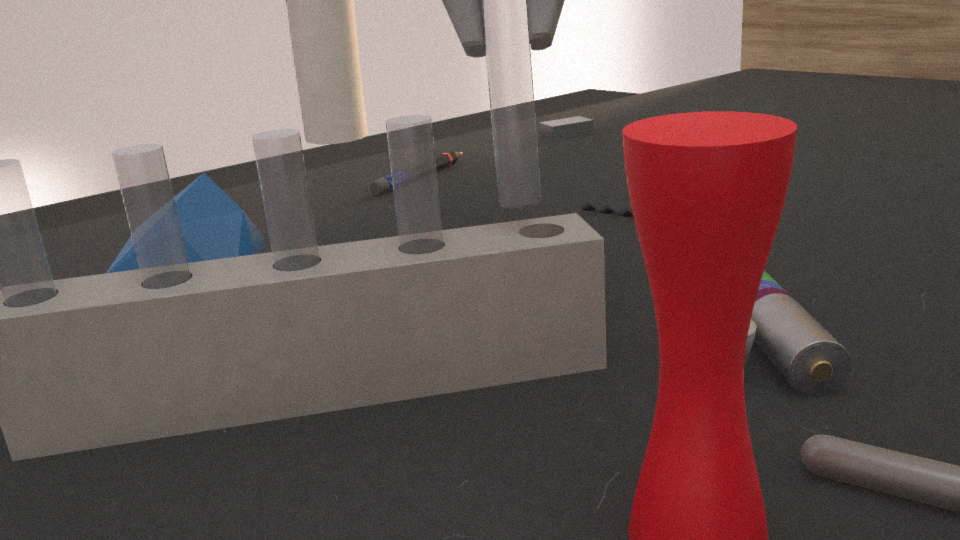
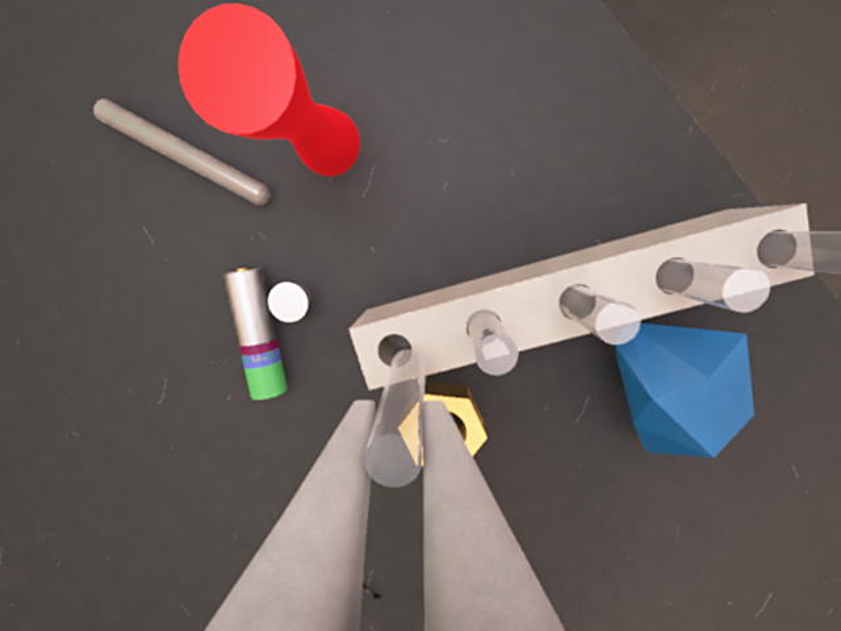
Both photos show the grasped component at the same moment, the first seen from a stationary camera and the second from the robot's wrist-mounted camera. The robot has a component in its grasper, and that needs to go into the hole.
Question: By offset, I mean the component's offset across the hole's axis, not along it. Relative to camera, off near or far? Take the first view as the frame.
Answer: Far
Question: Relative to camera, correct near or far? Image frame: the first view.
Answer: Near
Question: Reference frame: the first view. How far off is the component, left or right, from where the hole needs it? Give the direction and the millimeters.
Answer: 6.2 mm left
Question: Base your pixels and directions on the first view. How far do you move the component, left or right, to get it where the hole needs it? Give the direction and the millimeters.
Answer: 6.2 mm right
